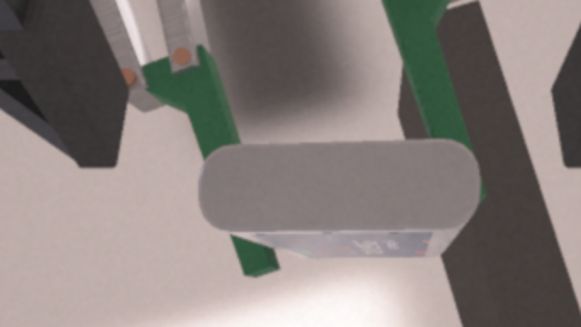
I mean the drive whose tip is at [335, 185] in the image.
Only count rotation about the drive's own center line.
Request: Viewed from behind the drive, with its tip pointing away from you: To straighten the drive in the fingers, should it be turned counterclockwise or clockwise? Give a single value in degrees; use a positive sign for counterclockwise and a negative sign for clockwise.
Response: -18
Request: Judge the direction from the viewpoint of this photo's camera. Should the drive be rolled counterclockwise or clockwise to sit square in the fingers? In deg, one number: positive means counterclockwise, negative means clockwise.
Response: 18
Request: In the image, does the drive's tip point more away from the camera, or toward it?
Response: Toward
